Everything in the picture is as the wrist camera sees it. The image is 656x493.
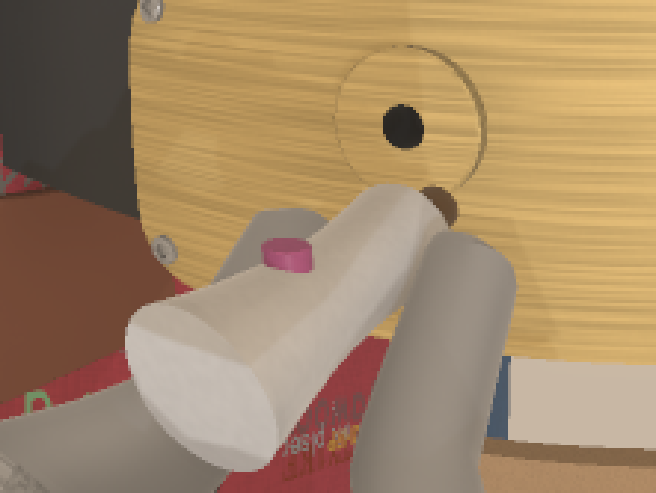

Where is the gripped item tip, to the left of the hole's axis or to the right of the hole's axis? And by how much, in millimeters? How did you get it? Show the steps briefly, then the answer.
Tip at [436, 207], hole at [403, 127]
Gap along the axis ≈ 9.7 mm
Pushed straight in, it lands at [465, 185]
Its miss has a component of 60.9 px to the right
Scale that way ≈ 8.05 px/mm
Offset = 60.9 / 8.05 = 7.6 mm
Answer: right, 7.6 mm
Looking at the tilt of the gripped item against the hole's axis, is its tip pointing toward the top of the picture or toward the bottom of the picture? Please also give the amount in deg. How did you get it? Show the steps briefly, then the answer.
Tip at [436, 207]
30 mm back along its center line: [282, 328]
If it were straight, that would be at [281, 327]
The difference has a component of 0.0 px toward the top of the picture
At about 13.99 px/mm, that's 0.0 / 13.99 = 0.0 mm
Its back end leans asin(0.0 / 30) = 0° that way
Answer: 0°
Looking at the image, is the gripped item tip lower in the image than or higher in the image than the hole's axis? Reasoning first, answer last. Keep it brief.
Tip at [436, 207], hole at [403, 127]
Gap along the axis ≈ 9.7 mm
Pushed straight in, it lands at [465, 185]
Its miss has a component of 52.1 px toward the bottom of the picture
Scale that way ≈ 8.33 px/mm
Offset = 52.1 / 8.33 = 6.3 mm
Answer: lower
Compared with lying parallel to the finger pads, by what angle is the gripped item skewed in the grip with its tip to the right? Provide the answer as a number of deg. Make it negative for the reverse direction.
0
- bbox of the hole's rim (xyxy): [382, 104, 424, 150]
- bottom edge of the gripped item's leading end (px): [438, 229]
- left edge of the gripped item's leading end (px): [415, 205]
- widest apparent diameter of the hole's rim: 47 px
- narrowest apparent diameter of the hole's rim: 40 px
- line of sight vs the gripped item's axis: 26°
